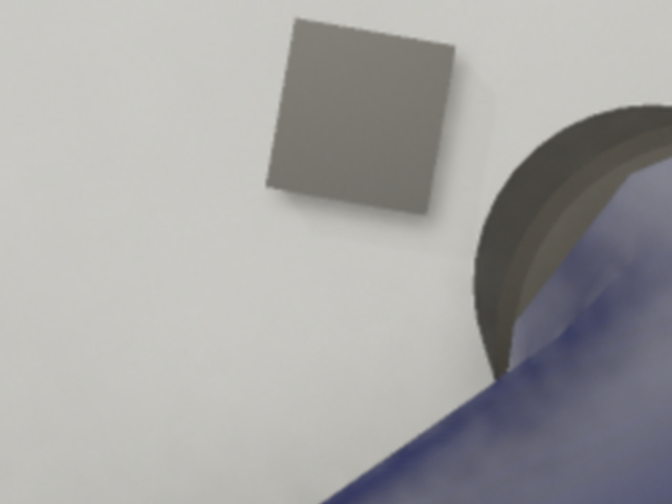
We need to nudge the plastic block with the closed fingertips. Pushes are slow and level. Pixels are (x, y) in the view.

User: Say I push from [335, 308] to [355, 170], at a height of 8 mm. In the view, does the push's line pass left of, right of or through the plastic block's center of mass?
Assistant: Through it

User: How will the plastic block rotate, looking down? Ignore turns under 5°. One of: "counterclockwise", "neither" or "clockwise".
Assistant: neither
